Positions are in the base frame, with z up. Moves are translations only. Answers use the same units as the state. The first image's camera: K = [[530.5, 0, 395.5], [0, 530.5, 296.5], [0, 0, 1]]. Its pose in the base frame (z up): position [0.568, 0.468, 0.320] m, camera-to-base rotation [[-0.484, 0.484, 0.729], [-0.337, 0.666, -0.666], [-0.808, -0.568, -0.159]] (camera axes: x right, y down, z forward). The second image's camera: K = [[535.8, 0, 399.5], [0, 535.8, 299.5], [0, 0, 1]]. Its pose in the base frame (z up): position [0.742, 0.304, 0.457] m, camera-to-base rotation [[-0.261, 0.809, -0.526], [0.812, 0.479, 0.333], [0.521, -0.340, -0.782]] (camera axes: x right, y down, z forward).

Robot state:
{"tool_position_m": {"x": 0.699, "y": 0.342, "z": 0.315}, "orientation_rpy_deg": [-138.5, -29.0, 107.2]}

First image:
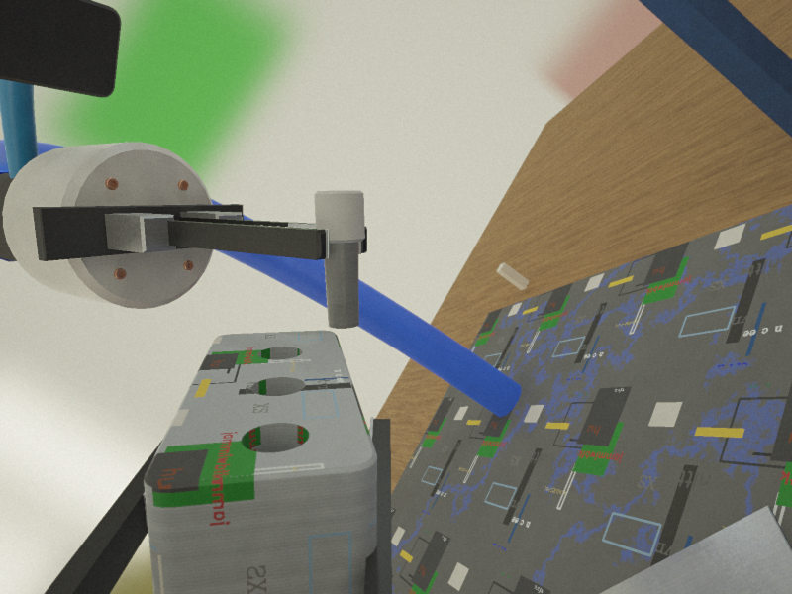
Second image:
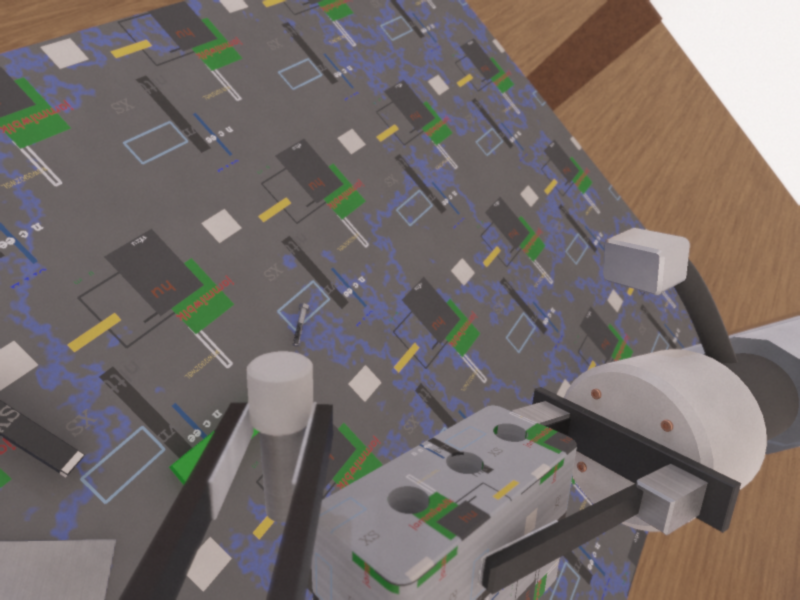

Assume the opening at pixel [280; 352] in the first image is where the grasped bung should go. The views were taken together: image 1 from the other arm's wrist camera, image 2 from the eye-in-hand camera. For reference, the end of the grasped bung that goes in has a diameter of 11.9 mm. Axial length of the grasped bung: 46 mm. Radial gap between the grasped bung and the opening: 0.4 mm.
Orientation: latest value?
[-138.5, -29.0, 107.2]

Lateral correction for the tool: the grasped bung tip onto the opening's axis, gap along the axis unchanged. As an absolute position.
{"x": 0.686, "y": 0.373, "z": 0.329}
